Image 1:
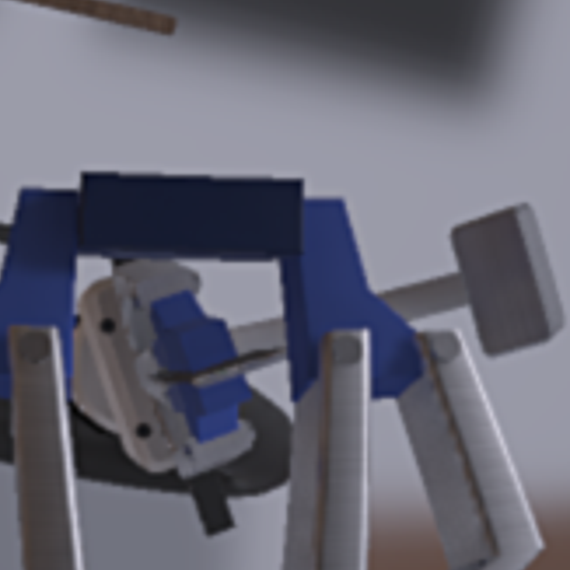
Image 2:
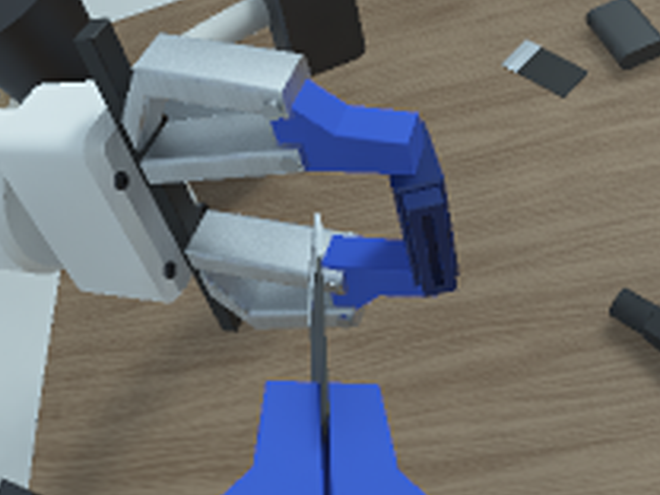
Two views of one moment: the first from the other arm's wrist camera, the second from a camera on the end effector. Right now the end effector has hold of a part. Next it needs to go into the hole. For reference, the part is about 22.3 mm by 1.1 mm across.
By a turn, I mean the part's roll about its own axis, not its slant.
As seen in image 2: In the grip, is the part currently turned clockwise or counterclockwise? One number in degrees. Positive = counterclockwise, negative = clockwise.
3
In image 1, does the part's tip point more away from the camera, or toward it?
Toward
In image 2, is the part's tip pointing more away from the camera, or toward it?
Away
